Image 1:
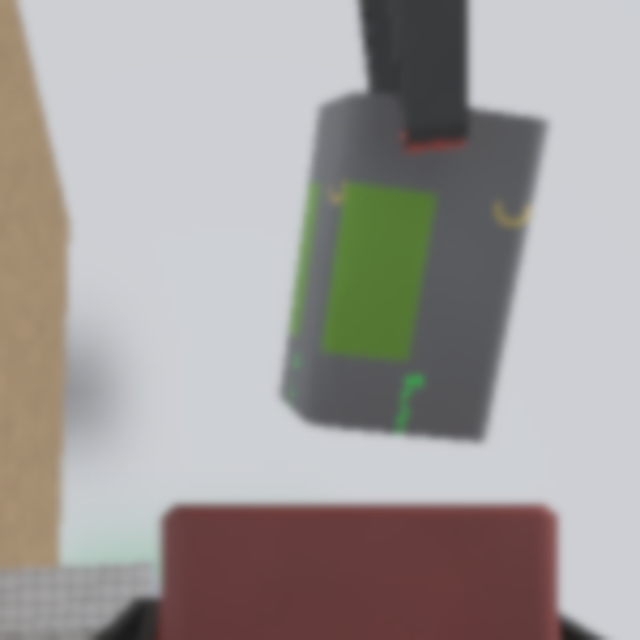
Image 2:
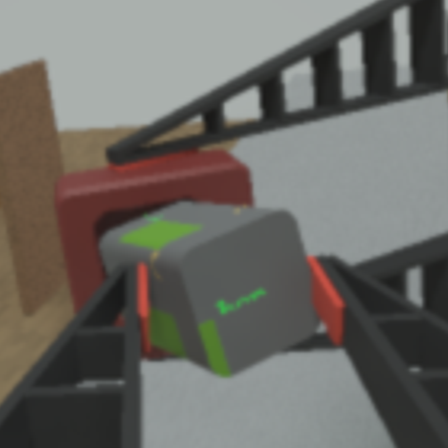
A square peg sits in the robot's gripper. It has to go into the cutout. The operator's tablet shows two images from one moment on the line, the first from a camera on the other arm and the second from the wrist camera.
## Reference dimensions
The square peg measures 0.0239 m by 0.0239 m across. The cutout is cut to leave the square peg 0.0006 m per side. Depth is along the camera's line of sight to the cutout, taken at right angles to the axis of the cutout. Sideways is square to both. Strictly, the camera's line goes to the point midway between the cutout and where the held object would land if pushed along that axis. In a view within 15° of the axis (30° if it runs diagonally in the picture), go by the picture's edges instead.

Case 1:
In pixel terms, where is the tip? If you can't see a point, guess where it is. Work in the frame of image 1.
[377, 416]
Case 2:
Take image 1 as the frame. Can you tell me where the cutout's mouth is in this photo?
[362, 516]
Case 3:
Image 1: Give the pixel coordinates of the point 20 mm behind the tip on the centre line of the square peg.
[403, 261]
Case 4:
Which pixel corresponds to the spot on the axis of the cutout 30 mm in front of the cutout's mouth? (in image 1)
[362, 291]
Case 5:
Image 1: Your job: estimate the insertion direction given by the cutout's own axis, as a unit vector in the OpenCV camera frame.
[0.00, 1.00, -0.02]
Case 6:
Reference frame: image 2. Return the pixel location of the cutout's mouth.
[155, 258]
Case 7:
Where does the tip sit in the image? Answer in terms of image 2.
[161, 268]
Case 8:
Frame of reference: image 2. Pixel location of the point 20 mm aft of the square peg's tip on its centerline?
[206, 280]
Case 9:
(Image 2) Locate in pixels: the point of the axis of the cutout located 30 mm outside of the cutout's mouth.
[174, 303]
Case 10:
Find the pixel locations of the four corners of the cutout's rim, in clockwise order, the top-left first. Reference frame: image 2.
[93, 216], [201, 197], [214, 299], [111, 318]
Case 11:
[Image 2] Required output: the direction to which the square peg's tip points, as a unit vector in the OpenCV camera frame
[-0.41, -0.08, 0.91]
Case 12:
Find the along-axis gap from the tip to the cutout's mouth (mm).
13.3
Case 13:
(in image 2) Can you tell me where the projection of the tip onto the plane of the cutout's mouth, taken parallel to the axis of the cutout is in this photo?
[154, 250]
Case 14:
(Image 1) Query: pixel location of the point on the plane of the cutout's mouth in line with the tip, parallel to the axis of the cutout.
[377, 516]
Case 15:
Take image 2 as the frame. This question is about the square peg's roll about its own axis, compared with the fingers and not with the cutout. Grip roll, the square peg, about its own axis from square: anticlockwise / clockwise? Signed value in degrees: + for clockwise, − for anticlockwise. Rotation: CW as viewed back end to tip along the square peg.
-17
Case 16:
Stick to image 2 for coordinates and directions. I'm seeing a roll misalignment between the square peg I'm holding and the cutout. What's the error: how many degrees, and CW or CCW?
8° CCW
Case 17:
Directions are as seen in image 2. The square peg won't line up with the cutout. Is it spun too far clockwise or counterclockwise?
It's spun 8° too far counterclockwise.
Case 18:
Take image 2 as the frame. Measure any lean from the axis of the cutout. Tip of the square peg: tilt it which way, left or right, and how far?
20° to the right
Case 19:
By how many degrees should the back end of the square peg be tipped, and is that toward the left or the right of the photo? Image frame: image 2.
20°, toward the left.
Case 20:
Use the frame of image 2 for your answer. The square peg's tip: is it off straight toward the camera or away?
Away, by 2°.
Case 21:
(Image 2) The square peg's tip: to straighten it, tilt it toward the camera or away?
Toward, by 2°.
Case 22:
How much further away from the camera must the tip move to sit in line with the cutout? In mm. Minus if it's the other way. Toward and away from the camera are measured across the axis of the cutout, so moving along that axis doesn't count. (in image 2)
1.9
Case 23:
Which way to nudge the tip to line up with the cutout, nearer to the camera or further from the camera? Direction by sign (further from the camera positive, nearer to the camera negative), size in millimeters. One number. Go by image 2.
1.9
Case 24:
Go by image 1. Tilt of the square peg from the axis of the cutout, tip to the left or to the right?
left
